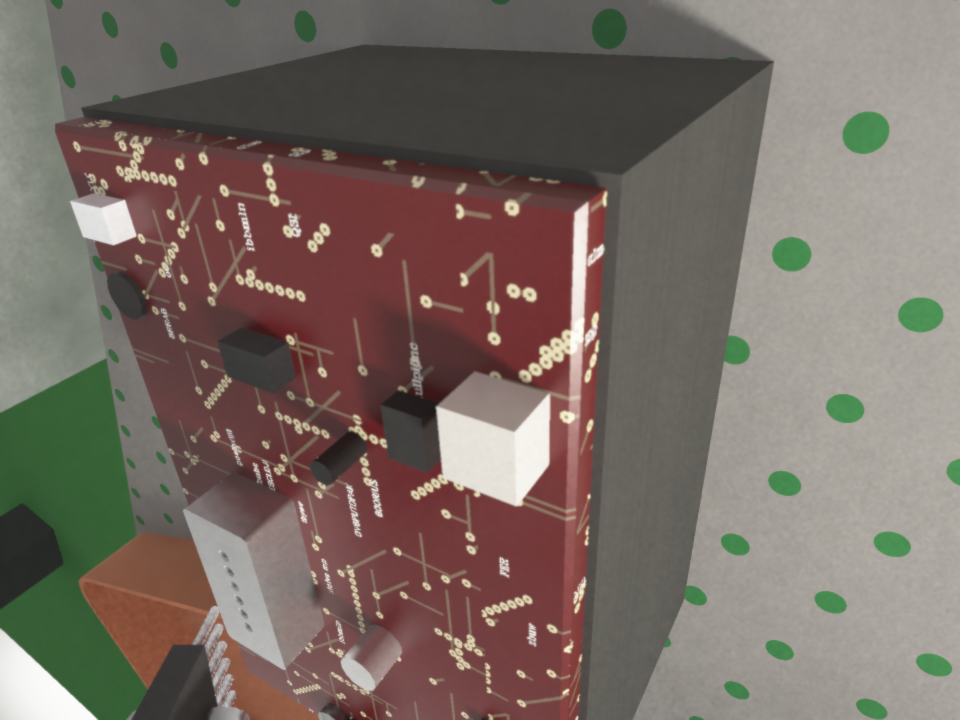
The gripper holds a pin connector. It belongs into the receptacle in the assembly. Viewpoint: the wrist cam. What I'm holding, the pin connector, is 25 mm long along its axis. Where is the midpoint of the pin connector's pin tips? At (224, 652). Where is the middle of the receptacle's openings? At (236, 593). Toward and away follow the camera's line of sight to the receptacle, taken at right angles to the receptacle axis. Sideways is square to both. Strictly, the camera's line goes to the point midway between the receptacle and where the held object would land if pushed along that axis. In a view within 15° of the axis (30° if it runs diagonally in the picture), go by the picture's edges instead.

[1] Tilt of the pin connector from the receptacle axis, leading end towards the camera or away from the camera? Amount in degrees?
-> away, 28°
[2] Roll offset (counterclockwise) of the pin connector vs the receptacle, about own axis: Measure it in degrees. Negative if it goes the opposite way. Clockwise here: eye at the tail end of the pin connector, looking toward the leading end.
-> 1
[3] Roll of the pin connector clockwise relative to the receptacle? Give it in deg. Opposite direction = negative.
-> -1
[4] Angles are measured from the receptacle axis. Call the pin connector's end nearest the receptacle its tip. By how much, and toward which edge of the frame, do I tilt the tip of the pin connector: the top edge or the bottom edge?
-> 17° toward the bottom edge
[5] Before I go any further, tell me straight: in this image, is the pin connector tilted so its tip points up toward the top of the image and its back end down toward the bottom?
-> Yes
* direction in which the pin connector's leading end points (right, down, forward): [0.01, -0.38, 0.92]
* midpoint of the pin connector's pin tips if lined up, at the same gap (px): (201, 625)
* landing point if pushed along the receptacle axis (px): (258, 619)
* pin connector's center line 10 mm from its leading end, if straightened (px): (171, 704)
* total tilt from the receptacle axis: 32°
